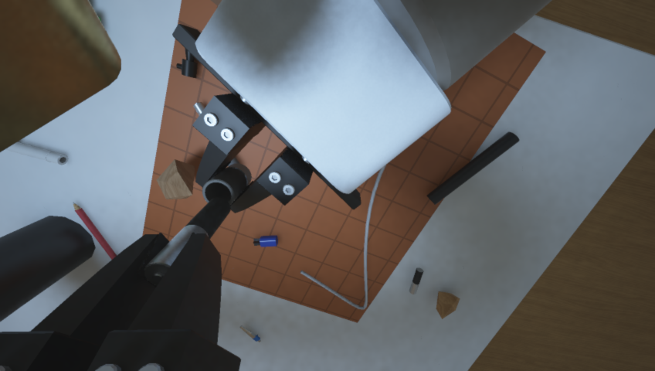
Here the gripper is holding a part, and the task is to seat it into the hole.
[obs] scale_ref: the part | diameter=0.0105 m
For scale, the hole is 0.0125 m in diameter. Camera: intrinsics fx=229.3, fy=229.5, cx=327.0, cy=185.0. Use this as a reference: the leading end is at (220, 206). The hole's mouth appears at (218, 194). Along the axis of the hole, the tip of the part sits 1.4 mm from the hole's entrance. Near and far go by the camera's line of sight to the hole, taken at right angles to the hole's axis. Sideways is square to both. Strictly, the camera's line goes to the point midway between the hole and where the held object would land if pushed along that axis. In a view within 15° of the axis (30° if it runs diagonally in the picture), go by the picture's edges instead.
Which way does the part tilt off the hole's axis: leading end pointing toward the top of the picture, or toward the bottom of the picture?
up
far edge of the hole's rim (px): (210, 202)
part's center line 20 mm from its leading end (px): (199, 230)
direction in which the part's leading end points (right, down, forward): [-0.01, -0.40, 0.92]
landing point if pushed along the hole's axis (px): (221, 205)
